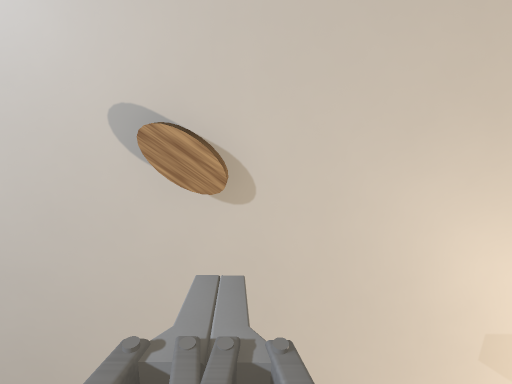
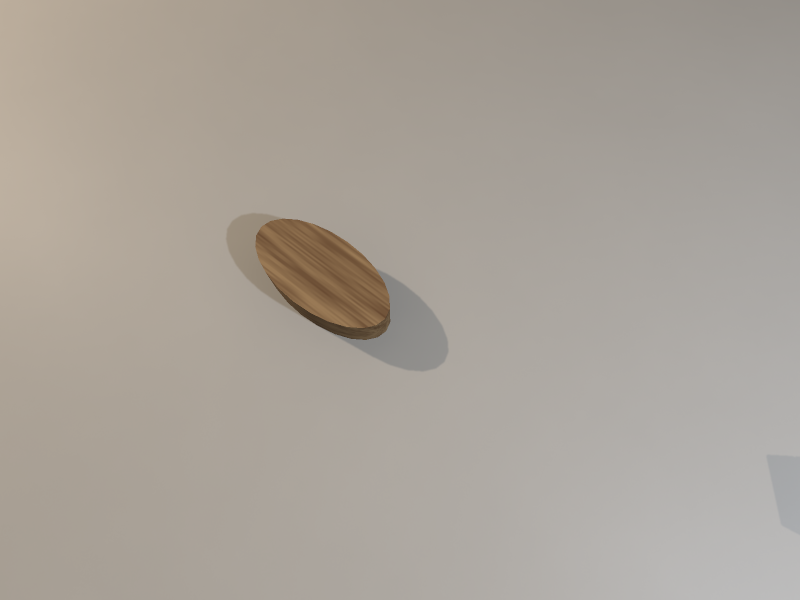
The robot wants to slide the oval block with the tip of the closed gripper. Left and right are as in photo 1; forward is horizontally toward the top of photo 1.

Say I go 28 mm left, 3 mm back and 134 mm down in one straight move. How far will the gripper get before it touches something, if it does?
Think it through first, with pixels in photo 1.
Path of the gripper's tip: [220, 299] to [201, 205]
Height above the table: 162 mm to 28 mm
Nothing is in the way.
Answer: All the way
